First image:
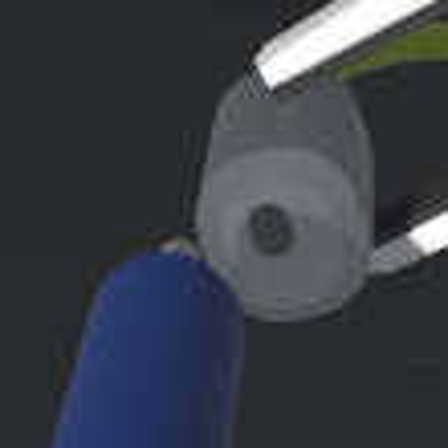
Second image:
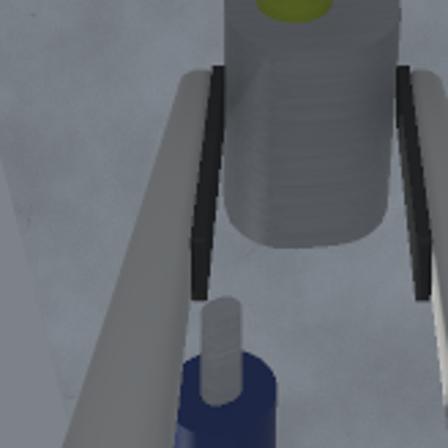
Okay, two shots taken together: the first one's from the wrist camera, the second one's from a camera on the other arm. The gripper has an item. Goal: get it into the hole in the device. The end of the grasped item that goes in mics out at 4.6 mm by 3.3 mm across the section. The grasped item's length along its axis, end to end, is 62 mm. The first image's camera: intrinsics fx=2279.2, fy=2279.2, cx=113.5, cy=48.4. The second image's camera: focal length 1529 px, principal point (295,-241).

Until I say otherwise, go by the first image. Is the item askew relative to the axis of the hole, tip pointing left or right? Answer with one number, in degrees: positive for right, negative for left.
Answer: 0
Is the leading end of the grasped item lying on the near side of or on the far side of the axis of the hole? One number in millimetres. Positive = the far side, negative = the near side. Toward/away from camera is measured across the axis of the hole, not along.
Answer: -3.4
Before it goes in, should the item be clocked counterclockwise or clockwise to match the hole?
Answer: counterclockwise
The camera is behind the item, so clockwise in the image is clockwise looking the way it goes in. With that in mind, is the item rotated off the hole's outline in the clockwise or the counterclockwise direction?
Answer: It's rotated off in the clockwise direction.
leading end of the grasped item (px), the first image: (181,264)
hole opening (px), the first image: (271,230)
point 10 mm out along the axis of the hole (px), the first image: (265,277)
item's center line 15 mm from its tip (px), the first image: (164,346)
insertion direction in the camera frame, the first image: [0.11, -0.30, 0.95]
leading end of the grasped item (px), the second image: (221,309)
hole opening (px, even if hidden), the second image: (287,208)
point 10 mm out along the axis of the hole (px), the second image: (285,282)
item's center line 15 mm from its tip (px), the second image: (221,406)
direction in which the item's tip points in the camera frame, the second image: [0.03, -0.89, -0.46]
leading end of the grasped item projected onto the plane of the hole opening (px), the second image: (222,181)
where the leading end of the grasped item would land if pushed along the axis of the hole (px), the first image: (198,181)
